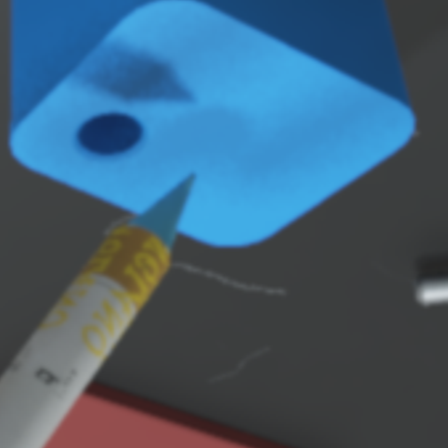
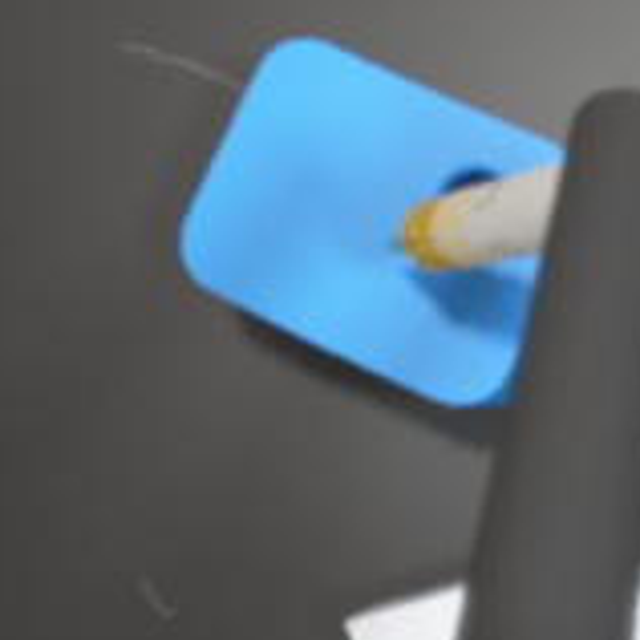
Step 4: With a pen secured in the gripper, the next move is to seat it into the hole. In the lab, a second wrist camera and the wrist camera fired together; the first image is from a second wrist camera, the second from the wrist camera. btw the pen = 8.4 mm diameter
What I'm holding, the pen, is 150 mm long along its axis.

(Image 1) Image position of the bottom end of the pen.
(193, 175)
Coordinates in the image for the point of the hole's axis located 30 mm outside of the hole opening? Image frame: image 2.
(435, 169)
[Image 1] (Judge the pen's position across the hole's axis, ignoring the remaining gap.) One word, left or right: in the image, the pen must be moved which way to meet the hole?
left
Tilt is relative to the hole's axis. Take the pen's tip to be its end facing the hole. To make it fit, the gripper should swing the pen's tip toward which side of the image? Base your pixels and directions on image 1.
Left
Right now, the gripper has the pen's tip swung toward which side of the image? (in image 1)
Right
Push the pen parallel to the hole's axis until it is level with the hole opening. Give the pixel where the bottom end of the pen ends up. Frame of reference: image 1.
(186, 111)
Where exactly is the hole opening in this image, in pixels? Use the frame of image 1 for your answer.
(110, 137)
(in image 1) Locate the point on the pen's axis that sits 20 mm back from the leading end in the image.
(125, 269)
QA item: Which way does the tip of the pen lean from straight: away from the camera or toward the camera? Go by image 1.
The tip leans 12° away from the camera.
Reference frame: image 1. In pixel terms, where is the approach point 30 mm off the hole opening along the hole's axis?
(119, 306)
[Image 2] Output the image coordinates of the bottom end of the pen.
(389, 245)
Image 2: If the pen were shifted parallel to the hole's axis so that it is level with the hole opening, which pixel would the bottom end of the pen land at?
(407, 255)
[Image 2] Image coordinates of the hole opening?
(475, 204)
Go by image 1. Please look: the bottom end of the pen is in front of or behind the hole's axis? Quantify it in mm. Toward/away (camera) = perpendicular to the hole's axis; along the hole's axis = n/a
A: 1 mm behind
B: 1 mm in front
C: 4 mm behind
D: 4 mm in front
D
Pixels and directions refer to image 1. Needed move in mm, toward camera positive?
-4 mm
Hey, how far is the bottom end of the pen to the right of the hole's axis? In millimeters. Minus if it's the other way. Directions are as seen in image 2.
-9
